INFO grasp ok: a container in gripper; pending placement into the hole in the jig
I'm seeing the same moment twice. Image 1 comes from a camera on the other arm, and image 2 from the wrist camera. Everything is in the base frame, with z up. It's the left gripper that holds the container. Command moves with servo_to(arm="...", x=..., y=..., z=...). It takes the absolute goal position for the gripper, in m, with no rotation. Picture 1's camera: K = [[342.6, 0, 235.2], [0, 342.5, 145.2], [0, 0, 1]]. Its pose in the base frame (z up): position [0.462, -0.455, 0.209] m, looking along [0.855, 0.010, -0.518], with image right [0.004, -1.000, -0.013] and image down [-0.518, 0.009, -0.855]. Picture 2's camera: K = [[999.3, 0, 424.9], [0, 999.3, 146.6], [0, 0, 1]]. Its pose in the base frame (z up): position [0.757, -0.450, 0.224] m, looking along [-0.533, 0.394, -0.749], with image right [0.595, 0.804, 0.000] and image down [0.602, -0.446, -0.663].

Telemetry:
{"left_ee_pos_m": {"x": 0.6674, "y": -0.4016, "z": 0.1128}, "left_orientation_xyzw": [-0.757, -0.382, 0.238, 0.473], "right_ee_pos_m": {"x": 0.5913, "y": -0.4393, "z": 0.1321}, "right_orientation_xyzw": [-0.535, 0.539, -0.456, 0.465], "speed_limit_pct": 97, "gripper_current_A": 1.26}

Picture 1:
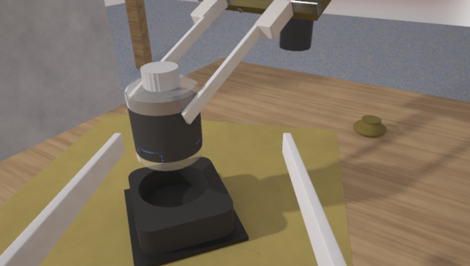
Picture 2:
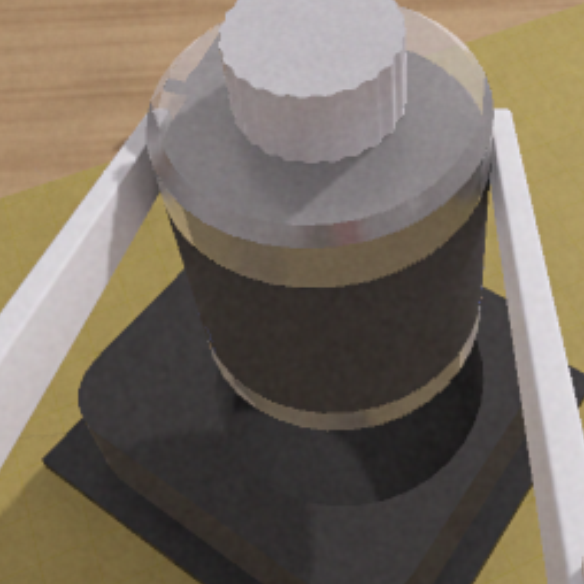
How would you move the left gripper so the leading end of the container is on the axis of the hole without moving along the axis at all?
servo_to(arm="left", x=0.6656, y=-0.4010, z=0.1128)
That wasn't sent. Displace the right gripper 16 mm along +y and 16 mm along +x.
servo_to(arm="right", x=0.6073, y=-0.4233, z=0.1321)
